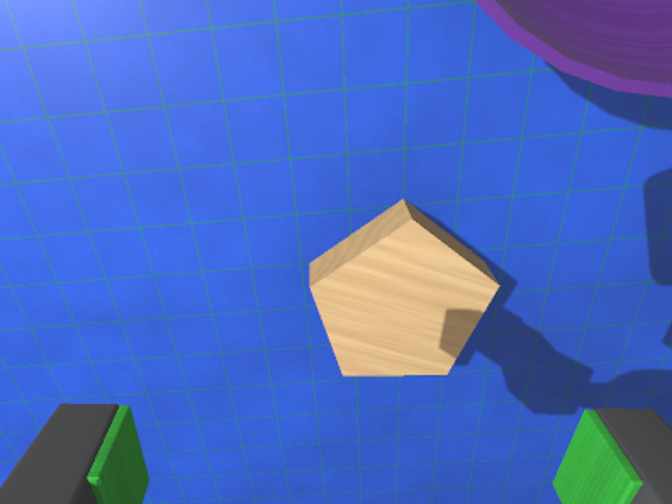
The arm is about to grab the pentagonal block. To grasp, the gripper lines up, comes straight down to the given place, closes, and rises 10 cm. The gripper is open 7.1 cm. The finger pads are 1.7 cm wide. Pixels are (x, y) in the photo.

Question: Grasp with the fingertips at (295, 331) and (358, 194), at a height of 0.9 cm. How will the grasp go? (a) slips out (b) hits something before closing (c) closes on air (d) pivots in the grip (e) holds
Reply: a
